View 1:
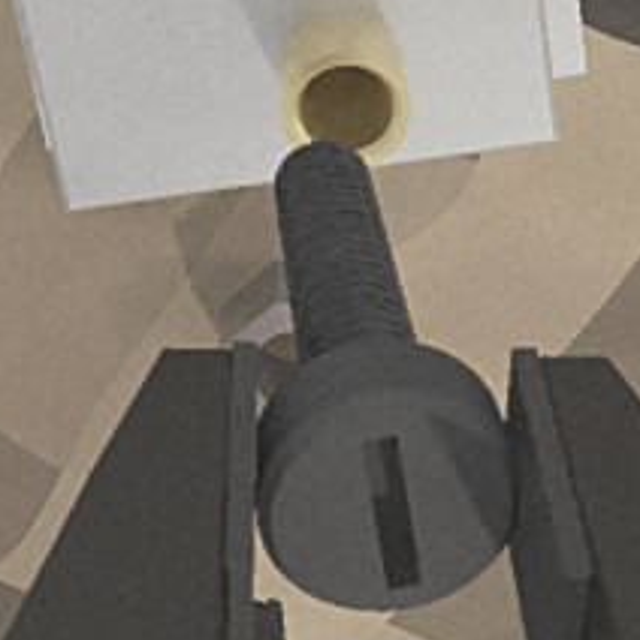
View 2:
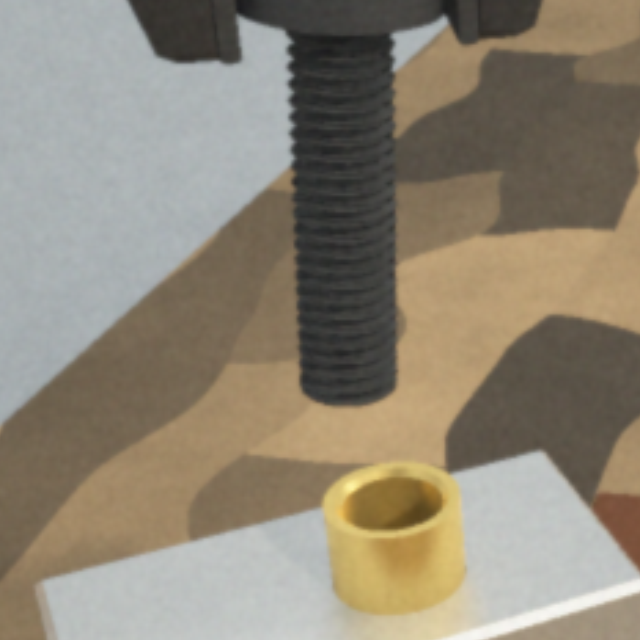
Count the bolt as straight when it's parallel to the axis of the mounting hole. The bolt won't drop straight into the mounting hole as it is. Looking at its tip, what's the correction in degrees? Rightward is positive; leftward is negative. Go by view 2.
+4°

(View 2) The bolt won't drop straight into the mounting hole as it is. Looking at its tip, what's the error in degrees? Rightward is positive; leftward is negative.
-4°

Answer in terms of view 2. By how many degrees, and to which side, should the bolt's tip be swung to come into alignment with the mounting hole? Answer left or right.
4 degrees, right

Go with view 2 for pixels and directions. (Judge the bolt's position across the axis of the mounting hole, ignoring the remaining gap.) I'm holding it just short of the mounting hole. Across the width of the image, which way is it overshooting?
To the left.
